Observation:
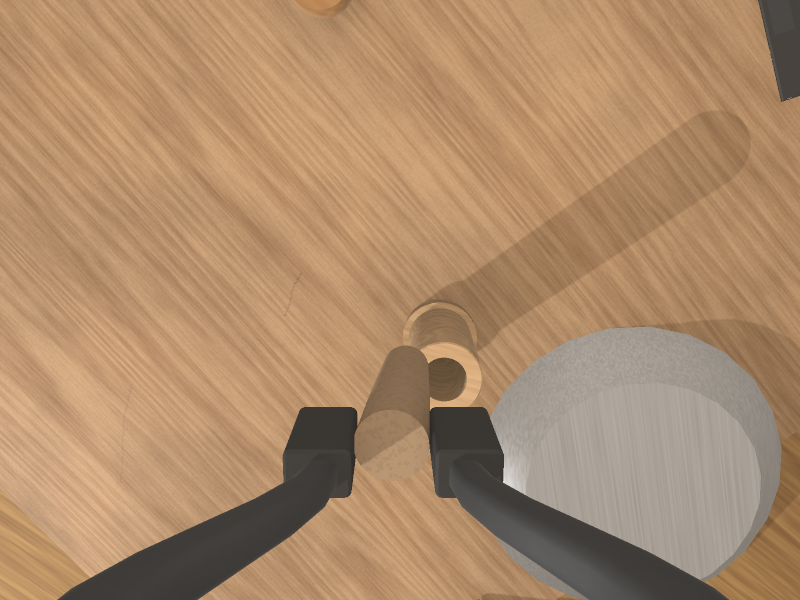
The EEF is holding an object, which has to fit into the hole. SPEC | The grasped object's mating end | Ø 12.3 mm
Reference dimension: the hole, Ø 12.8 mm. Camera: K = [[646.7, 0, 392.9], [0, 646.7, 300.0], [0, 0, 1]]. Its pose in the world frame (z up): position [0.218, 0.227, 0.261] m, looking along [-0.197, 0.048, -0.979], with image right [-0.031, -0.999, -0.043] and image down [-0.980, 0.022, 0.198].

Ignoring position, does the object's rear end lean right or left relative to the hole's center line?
Left
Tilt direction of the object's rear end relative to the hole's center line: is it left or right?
Left
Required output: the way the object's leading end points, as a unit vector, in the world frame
[0.01, -0.04, -1.00]
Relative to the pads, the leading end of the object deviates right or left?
Right
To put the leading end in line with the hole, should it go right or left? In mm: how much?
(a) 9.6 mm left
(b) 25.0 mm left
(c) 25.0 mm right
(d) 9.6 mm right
d
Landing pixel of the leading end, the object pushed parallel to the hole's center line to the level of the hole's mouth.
x=408, y=339
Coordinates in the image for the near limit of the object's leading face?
x=405, y=345
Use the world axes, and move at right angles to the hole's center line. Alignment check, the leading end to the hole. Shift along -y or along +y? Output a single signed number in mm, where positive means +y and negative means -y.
-9.6
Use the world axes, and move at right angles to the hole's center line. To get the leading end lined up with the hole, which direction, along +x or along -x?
-x
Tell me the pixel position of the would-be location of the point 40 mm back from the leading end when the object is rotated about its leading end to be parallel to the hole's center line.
x=400, y=435
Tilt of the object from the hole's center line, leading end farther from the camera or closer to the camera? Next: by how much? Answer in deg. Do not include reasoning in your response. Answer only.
Closer, 1°
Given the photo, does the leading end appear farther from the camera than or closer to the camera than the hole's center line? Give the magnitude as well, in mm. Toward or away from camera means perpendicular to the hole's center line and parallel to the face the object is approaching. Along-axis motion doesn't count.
Closer, 11.9 mm
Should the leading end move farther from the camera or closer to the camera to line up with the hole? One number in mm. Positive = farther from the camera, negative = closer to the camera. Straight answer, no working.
11.9
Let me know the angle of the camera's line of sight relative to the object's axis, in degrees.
18°
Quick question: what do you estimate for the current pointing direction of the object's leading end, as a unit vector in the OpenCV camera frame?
[0.08, -0.21, 0.97]
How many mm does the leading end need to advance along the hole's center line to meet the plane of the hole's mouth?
25.7 mm
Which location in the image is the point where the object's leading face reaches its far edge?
x=406, y=388
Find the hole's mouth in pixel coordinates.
x=444, y=379
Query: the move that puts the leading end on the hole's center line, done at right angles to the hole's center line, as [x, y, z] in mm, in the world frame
[-11.9, -9.6, 0.0]
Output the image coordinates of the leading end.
x=406, y=367
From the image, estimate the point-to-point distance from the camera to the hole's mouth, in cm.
18.2 cm
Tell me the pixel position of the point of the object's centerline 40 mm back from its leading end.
x=392, y=437
